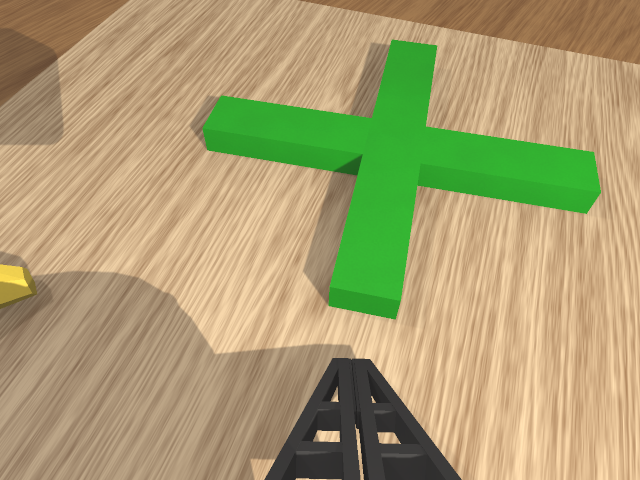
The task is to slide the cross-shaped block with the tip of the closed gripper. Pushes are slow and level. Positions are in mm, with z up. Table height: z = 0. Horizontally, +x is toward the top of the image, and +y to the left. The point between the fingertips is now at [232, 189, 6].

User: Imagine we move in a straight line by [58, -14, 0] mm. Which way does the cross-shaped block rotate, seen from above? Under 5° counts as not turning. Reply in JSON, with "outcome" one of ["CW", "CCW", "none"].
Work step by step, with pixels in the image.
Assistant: The push goes from [351, 366] to [381, 223].
In the image, it goes mostly up.
The center of mass is at [393, 151].
The push's line passes through the center of mass.
Pushing up, through the center of mass, slides it with almost no turn.
Answer: {"outcome": "none"}

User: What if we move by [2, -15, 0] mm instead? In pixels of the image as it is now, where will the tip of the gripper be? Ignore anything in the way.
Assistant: [399, 361]

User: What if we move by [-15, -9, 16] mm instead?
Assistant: [391, 396]

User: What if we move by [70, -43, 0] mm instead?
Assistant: [452, 201]
